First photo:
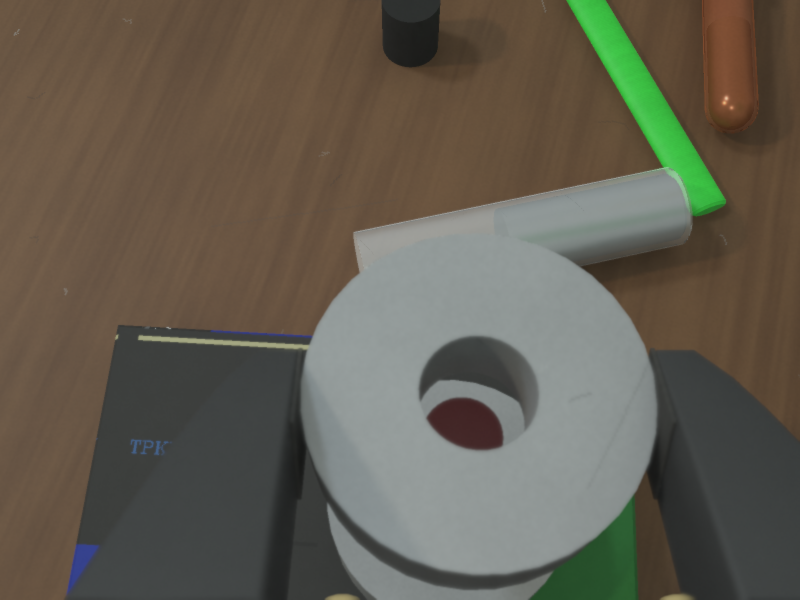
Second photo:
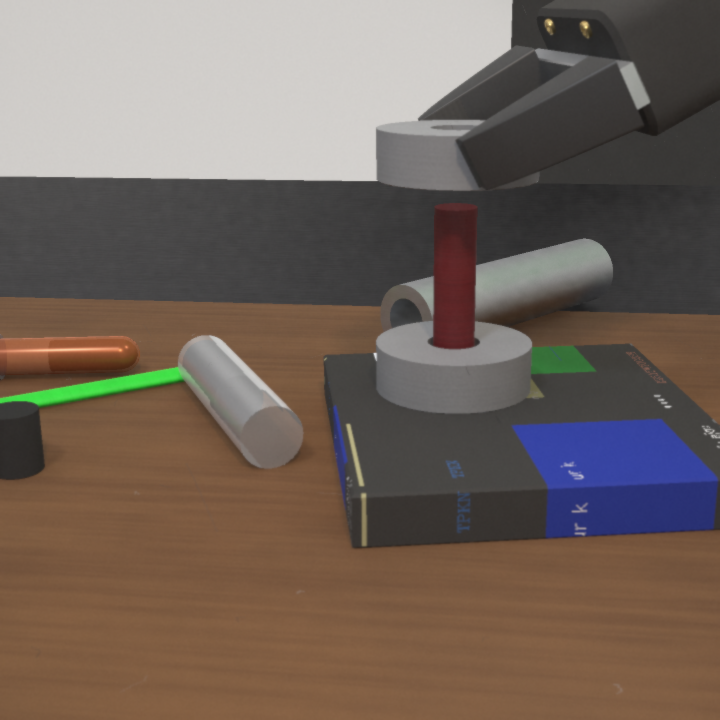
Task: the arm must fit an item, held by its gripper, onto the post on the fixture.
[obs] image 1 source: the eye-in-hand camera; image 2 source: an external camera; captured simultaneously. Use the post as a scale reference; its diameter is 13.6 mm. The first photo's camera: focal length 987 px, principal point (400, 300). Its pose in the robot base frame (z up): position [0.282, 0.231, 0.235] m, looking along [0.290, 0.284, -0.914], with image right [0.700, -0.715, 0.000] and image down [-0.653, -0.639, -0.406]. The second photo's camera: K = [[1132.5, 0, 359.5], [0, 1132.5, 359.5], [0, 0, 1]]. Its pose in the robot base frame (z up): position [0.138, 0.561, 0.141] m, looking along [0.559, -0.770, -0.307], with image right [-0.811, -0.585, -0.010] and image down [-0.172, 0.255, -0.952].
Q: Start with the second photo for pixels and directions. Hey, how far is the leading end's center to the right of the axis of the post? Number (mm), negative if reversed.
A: 0.3
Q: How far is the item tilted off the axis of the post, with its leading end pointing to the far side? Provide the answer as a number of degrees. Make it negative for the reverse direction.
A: -0.8
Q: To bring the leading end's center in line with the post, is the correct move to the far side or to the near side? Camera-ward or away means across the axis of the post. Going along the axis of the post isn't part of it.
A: Near side
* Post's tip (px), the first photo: (462, 436)
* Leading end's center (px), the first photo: (470, 423)
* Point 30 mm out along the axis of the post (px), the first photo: (475, 375)
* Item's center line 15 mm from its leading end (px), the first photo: (478, 393)
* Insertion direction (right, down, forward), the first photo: [0.00, 0.41, 0.91]
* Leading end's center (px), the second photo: (457, 179)
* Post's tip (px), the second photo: (455, 206)
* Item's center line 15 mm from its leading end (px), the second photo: (458, 130)
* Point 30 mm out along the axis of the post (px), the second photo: (457, 109)
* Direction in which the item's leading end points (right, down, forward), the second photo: [0.01, 0.96, 0.29]
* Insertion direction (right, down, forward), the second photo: [0.01, 0.95, 0.31]
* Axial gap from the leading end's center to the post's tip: 8.7 mm
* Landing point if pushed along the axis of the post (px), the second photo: (456, 206)
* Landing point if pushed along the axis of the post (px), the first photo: (466, 438)
